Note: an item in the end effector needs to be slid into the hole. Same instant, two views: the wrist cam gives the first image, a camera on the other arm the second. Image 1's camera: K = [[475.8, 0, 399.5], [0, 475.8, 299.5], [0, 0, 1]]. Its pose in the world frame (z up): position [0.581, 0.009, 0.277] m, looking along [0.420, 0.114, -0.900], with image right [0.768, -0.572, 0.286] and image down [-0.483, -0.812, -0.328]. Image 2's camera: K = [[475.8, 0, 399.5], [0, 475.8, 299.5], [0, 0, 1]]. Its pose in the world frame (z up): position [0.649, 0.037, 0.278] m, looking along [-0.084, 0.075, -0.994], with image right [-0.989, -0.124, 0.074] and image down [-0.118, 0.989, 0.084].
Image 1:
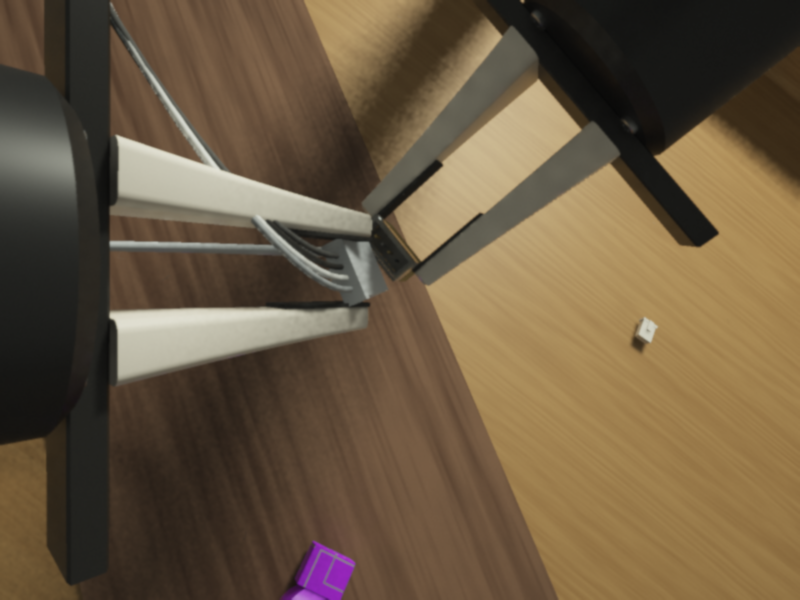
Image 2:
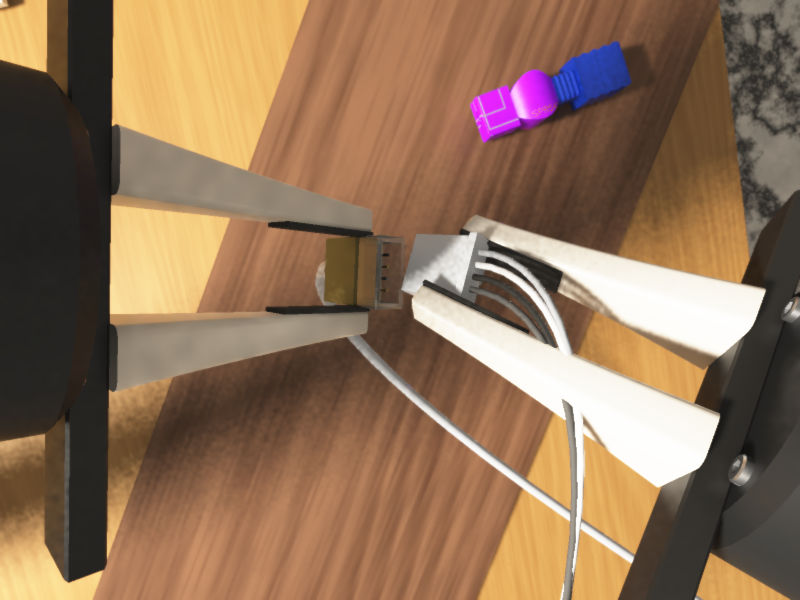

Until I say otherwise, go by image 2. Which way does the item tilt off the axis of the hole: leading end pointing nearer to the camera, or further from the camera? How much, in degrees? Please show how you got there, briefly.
If it were straight, the item would be seen about 39° from end-on
It's seen about 49° from end-on
Its tail end leans 49 - 39 = 10° further from the camera, so its leading end points nearer to the camera
So: Nearer, 10°
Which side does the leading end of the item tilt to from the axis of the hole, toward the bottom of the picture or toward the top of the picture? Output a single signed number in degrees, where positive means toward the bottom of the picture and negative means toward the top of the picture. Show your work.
Leading end at [414, 265]
10 mm back along its center line: [445, 267]
If it were straight, that would be at [440, 265]
The difference has a component of 2.1 px toward the bottom of the picture
At about 4.13 px/mm, that's 2.1 / 4.13 = 0.5 mm
Its tail end leans asin(0.5 / 10) = 3° that way, so its leading end points toward the top of the picture
So: -3
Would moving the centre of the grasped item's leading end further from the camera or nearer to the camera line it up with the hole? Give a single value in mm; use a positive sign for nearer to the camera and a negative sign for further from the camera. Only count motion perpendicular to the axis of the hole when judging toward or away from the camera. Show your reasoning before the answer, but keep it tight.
Leading end at [414, 265], hole at [391, 272]
Gap along the axis ≈ 0.6 mm
Pushed straight in, it lands at [413, 265]
Its miss has a component of 21.6 px further from the camera
Scale that way ≈ 3.1 px/mm
Offset = 21.6 / 3.1 = 7.0 mm
So: +7.0
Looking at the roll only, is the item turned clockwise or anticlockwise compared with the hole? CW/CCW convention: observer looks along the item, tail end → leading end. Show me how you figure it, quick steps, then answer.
Across its leading end, its midline runs from [406, 292] to [422, 237]
Matched to the hole, that would run from [412, 293] to [416, 235]
So it's rolled about 16° clockwise
So: Clockwise
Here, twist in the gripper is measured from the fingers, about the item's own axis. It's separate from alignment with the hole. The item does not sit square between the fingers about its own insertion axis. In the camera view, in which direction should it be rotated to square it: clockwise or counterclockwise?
Clockwise
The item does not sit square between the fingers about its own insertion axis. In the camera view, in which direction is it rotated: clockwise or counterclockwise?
Counterclockwise
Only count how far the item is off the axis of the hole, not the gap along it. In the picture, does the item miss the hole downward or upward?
It misses upward in the picture.
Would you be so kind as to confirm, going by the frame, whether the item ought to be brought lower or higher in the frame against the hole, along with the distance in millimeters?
Lower, 2.2 mm
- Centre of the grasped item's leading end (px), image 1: [370, 269]
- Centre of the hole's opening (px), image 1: [384, 247]
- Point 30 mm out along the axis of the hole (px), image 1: [360, 238]
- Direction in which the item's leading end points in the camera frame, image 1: [0.30, -0.10, 0.95]
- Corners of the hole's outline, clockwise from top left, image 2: [383, 241], [401, 243], [399, 303], [380, 303]
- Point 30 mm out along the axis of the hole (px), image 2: [480, 277]
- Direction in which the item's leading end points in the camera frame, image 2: [-0.73, -0.12, 0.68]
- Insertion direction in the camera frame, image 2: [-0.61, -0.07, 0.79]
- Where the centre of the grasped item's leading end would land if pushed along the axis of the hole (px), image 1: [370, 269]
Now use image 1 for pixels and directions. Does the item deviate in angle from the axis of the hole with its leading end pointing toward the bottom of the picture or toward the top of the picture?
Up
